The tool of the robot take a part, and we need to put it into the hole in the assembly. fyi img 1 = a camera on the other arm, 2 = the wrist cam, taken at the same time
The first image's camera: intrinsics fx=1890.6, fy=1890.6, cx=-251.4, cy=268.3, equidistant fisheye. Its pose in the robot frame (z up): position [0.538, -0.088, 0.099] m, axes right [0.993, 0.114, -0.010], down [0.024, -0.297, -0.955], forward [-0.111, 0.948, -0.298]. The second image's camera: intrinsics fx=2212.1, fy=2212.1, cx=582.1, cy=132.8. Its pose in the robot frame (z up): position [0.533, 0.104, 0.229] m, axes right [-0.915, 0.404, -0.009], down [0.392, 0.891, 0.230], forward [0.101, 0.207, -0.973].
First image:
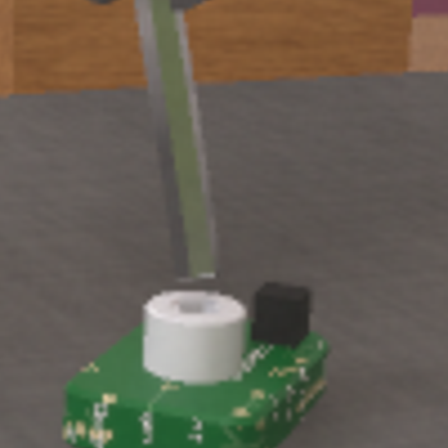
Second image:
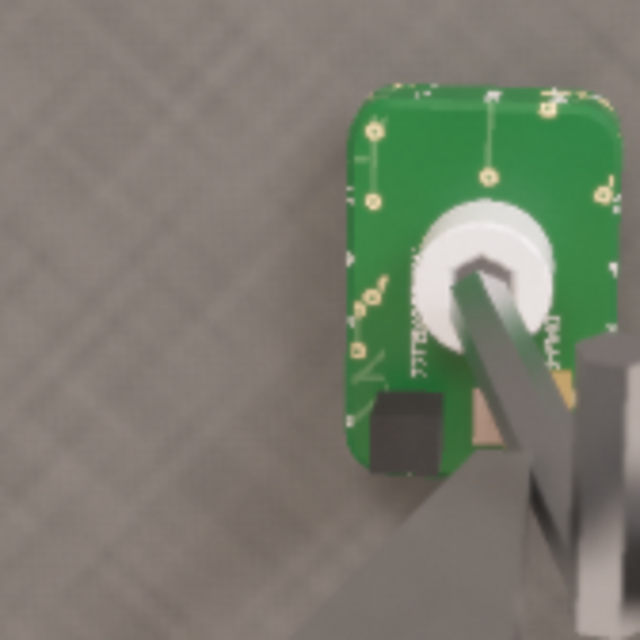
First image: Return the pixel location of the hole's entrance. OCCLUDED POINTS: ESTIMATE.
(196, 306)
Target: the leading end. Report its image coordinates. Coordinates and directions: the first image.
(199, 276)
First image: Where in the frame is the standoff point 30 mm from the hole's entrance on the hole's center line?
(208, 93)
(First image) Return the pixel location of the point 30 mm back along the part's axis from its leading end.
(167, 59)
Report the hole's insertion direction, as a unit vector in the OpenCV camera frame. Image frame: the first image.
[0.01, 0.95, 0.30]
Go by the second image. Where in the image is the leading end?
(476, 298)
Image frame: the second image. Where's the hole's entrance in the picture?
(481, 290)
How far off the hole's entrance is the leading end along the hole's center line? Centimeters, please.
0.44 cm
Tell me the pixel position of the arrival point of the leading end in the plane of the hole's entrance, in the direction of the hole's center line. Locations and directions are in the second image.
(478, 285)
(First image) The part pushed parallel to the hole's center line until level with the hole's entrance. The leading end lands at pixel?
(197, 307)
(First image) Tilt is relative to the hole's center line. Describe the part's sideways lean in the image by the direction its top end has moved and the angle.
Left, 12°
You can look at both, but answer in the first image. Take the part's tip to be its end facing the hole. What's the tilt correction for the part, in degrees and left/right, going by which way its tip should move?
12° left
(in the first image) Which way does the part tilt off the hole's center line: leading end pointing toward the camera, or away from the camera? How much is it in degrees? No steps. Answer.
Toward, 10°
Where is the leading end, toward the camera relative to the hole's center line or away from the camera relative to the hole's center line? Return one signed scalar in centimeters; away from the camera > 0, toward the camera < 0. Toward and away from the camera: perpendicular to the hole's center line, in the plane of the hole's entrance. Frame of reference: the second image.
-0.05
